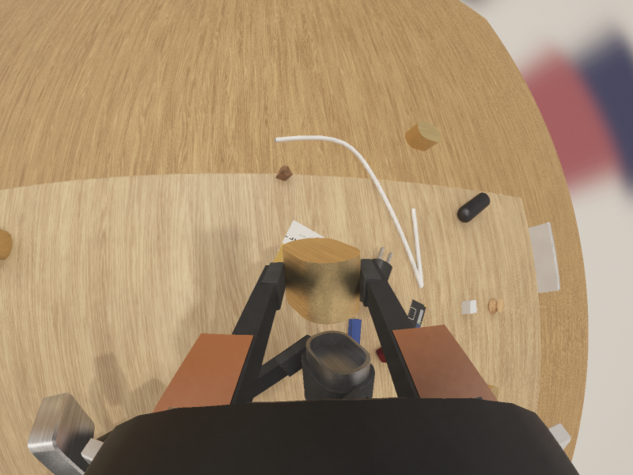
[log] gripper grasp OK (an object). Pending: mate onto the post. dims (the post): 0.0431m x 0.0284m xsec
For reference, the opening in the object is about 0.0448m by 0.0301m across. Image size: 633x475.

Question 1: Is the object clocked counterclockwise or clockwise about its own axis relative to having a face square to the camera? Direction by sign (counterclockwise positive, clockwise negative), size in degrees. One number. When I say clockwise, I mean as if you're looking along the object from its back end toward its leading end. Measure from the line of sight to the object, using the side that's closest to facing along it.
+29
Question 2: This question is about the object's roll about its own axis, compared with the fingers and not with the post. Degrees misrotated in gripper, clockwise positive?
-29°
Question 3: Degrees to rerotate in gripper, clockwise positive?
+29°
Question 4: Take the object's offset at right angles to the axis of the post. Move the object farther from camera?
No
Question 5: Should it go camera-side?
Yes.
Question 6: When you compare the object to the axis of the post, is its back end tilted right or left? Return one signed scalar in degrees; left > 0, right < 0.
0
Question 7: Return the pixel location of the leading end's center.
(321, 302)
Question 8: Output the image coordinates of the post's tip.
(337, 350)
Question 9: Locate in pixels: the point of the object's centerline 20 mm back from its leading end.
(320, 270)
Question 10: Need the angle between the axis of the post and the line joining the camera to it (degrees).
52
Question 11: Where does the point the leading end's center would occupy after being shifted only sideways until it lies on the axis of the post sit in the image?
(336, 312)
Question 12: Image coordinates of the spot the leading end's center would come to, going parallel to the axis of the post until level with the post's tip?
(322, 338)
